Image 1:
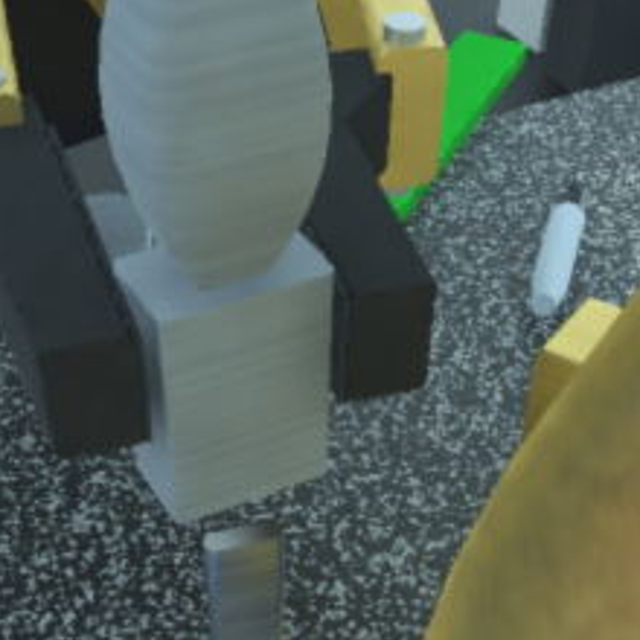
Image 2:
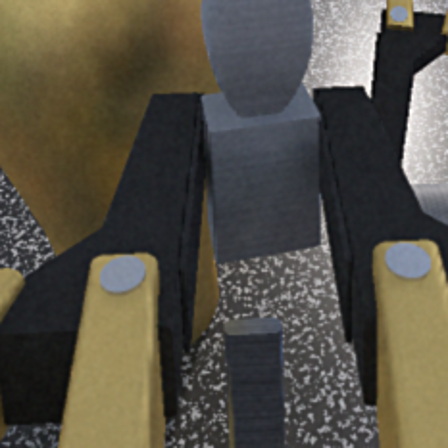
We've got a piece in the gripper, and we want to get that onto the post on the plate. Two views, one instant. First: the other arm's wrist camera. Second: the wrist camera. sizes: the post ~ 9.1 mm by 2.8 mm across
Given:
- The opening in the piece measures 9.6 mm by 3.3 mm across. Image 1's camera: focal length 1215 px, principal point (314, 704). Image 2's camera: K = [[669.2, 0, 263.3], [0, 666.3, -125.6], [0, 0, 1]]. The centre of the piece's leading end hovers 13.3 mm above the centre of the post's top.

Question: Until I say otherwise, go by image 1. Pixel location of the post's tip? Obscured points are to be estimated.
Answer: (243, 535)
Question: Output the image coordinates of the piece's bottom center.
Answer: (232, 470)
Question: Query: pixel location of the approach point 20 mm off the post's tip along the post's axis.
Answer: (238, 384)
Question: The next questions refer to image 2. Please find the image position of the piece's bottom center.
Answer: (263, 232)
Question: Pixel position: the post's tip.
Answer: (253, 326)
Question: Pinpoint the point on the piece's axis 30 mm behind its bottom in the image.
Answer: (257, 58)
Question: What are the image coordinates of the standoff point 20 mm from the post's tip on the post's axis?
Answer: (248, 215)
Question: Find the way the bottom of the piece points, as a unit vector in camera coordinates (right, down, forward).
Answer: [0.03, 0.98, 0.21]
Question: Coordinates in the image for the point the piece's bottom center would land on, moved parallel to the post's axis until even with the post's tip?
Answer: (265, 303)
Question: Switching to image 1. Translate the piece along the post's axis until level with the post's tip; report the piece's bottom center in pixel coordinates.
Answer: (236, 565)
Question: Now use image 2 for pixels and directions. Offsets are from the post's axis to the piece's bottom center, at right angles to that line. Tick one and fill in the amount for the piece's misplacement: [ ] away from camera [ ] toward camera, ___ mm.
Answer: Away from camera, 4.1 mm
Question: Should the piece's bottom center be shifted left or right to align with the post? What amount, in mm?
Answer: Left, 2.1 mm
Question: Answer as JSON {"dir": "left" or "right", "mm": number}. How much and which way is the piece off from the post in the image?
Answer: {"dir": "right", "mm": 2.1}
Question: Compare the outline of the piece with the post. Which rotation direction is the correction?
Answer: Clockwise
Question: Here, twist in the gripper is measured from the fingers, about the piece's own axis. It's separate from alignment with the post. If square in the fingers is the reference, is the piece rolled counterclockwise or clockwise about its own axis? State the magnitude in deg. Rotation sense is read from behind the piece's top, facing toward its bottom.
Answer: Counterclockwise, 10°
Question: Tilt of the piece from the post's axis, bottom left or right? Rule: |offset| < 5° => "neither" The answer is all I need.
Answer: neither
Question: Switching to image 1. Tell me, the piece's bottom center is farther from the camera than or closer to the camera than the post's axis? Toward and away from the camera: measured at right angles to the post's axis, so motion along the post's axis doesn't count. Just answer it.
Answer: Closer
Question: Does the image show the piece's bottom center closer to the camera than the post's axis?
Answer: Yes
